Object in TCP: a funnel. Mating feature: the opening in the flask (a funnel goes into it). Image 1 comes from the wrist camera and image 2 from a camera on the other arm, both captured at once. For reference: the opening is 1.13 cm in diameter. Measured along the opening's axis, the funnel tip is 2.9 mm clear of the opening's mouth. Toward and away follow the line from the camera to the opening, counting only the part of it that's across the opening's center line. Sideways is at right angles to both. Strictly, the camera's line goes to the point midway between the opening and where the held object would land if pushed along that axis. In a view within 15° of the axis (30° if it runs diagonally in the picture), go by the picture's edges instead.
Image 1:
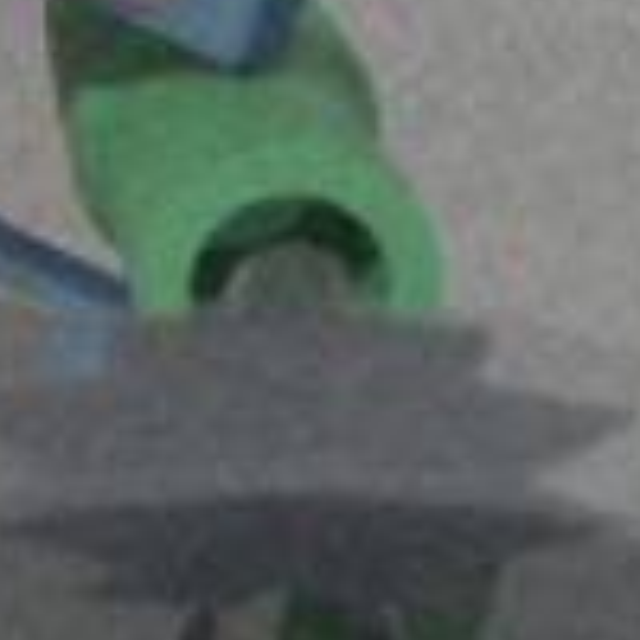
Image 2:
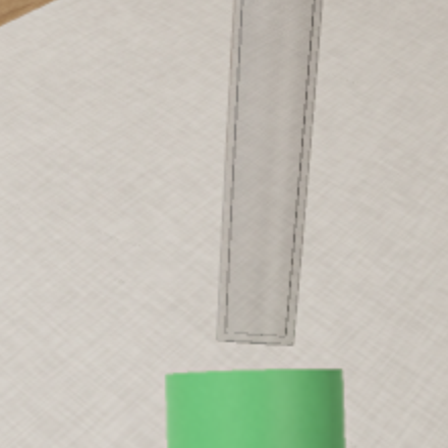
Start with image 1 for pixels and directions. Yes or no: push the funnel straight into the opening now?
No. Tilt the funnel's rear end 8 degrees right, pivoting on its tip. Then slide it straight in.
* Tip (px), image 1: [291, 309]
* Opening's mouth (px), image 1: [289, 292]
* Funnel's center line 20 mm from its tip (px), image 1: [290, 456]
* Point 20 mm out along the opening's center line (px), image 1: [340, 411]
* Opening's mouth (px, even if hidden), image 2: [253, 372]
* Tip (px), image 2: [254, 342]
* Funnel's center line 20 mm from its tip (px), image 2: [268, 137]
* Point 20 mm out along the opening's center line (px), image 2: [248, 170]
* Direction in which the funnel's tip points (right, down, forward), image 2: [-0.07, 1.00, -0.06]
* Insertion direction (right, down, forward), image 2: [0.03, 0.99, -0.15]
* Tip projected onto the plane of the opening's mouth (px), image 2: [255, 372]
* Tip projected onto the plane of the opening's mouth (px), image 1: [284, 294]

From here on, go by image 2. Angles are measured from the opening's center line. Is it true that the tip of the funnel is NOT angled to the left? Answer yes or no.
no

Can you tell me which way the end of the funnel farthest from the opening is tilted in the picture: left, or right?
Right
